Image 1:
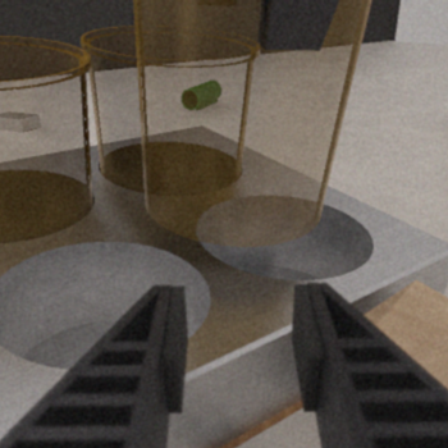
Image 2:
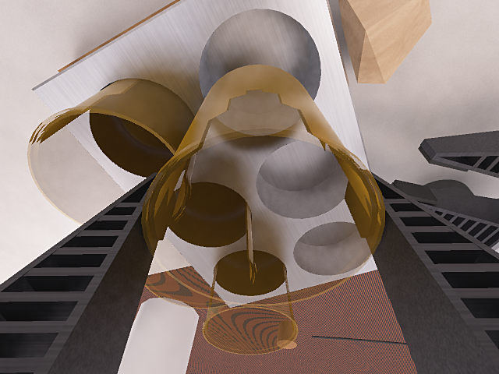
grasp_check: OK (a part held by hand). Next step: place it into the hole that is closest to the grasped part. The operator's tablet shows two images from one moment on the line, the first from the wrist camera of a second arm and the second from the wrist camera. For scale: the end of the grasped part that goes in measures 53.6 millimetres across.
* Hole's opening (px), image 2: (259, 80)

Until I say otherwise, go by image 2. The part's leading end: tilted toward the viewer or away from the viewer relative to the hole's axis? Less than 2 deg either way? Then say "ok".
ok

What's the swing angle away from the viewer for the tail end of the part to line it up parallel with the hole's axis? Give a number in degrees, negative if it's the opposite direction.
1
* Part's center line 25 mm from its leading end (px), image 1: (240, 120)

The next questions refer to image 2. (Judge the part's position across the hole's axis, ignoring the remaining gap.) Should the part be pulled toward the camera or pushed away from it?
pulled

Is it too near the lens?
No
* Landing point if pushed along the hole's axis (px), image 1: (230, 233)
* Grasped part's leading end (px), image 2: (257, 124)
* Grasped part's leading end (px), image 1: (233, 203)

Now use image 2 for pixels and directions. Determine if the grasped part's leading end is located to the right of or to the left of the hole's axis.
Left

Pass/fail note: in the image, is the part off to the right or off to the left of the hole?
Off to the left
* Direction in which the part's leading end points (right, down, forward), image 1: [-0.07, 0.80, 0.59]
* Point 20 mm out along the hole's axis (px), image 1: (292, 172)
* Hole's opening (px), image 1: (284, 232)
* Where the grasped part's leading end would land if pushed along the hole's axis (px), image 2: (256, 115)

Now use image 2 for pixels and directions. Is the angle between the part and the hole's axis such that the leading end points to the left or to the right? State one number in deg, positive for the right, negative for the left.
0
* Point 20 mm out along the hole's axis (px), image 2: (261, 93)

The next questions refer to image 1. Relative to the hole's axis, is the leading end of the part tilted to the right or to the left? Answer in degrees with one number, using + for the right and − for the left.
0
